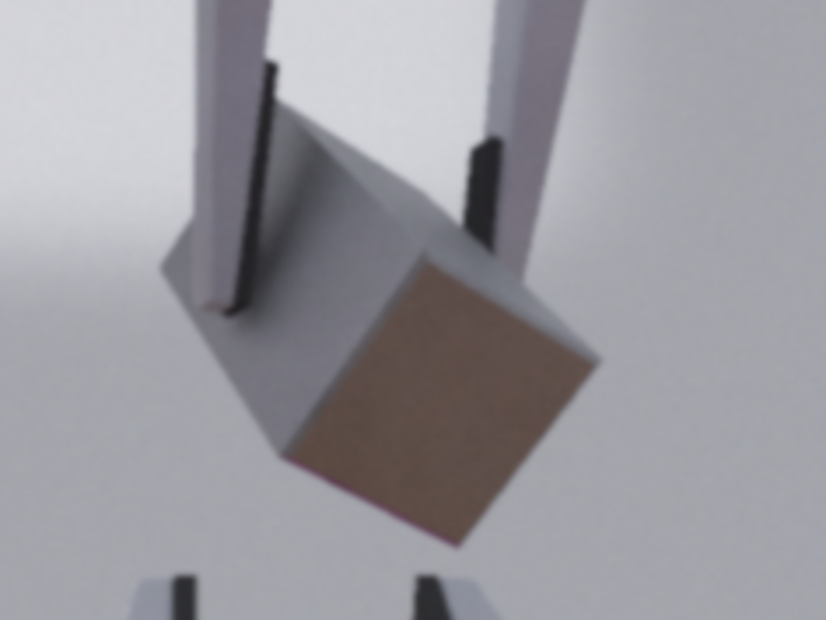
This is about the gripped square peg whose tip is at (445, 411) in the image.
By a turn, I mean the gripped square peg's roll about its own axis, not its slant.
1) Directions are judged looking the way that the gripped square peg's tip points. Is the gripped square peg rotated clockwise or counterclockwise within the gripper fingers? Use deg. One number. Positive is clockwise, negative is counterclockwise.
-13
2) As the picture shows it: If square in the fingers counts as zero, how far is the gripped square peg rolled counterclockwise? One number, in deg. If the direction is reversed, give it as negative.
-13
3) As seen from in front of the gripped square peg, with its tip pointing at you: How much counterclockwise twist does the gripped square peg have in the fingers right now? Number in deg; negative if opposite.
-13
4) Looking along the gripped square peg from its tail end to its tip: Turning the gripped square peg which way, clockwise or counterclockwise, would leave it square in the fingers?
clockwise
